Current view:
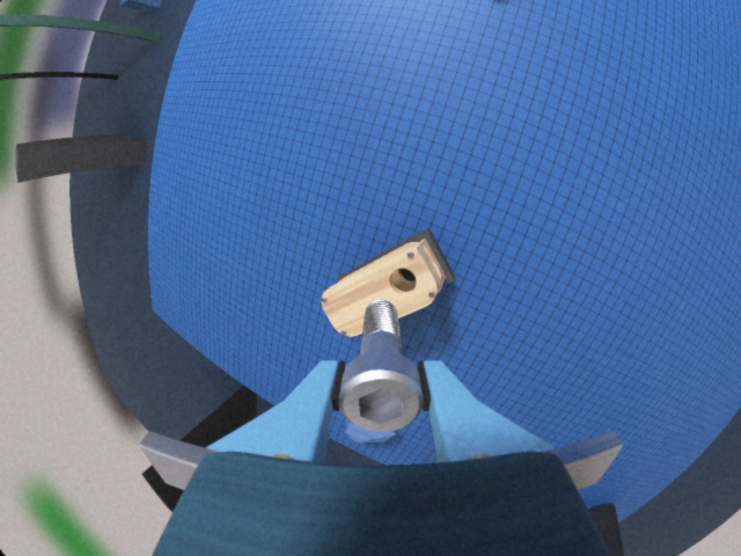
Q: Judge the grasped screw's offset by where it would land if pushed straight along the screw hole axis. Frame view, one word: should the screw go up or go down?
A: up
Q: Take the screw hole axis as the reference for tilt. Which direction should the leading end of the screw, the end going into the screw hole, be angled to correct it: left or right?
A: right
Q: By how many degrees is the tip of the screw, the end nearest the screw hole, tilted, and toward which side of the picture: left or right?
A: 18° to the left
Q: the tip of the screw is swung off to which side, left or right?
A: left
